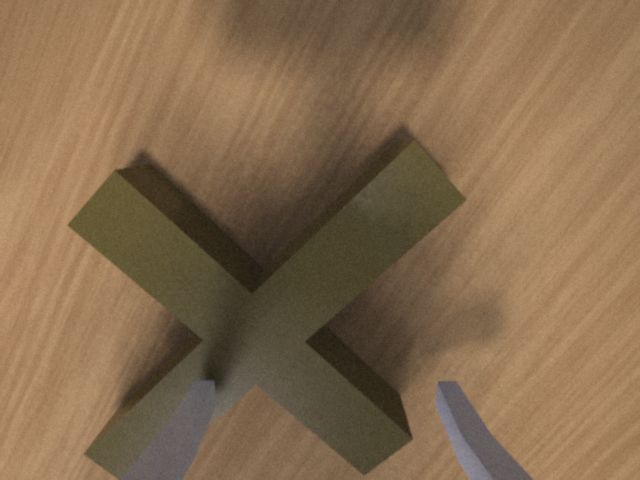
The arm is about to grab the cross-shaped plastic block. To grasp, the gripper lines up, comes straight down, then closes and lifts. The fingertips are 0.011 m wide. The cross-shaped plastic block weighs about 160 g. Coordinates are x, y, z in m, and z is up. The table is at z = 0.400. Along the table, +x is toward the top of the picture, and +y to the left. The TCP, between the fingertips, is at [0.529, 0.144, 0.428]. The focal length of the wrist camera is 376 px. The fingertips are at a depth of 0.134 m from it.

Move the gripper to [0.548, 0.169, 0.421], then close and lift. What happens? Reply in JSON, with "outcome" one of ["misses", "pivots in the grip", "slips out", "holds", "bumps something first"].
{"outcome": "holds"}
